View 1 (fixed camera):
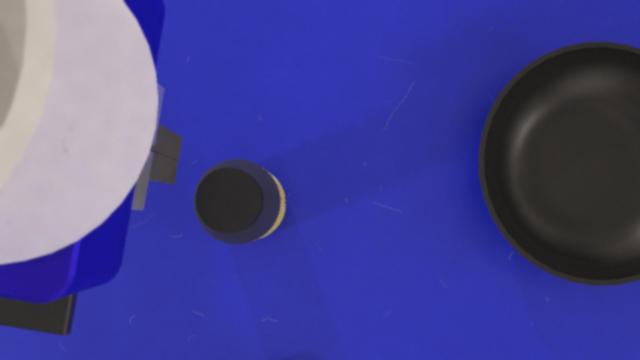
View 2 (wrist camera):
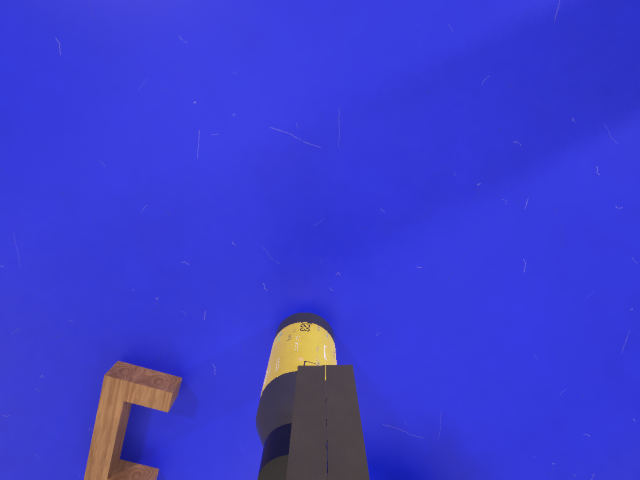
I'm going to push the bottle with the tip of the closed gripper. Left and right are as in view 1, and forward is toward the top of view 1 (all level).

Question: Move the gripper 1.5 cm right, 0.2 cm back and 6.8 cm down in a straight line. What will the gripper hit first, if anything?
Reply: The bottle
